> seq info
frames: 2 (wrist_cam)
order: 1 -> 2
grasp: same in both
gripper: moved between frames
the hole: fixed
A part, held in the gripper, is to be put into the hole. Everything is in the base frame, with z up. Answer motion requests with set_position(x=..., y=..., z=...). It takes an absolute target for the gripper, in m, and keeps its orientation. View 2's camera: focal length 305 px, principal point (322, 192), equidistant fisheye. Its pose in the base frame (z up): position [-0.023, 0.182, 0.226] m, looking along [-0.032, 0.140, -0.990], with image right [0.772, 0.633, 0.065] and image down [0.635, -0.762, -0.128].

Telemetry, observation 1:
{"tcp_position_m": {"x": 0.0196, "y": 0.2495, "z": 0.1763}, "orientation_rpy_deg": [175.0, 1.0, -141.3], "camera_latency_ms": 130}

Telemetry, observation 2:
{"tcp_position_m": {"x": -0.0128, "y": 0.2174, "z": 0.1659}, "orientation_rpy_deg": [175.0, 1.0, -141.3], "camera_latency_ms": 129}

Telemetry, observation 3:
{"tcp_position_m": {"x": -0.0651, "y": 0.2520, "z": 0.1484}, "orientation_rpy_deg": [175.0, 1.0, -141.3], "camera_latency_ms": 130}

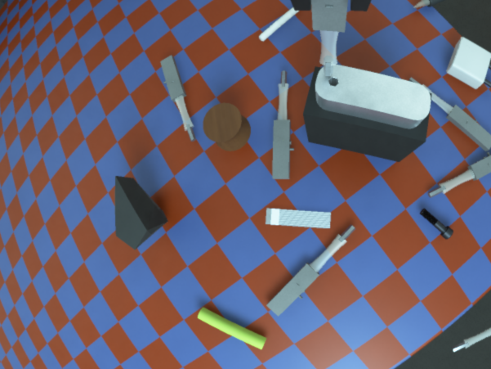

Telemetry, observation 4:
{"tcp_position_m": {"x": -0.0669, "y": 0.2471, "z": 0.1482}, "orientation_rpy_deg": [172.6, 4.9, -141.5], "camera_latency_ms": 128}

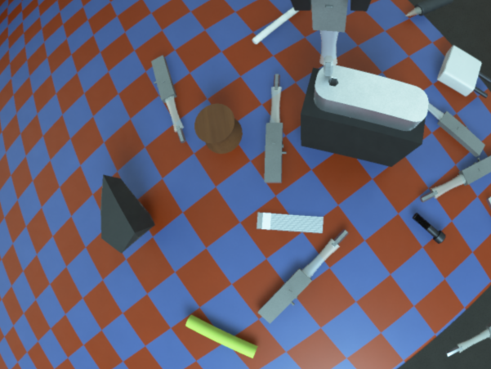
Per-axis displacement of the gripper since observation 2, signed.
{"x": -0.0541, "y": 0.0297, "z": -0.0177}
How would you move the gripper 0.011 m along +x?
set_position(x=-0.0559, y=0.2471, z=0.1482)
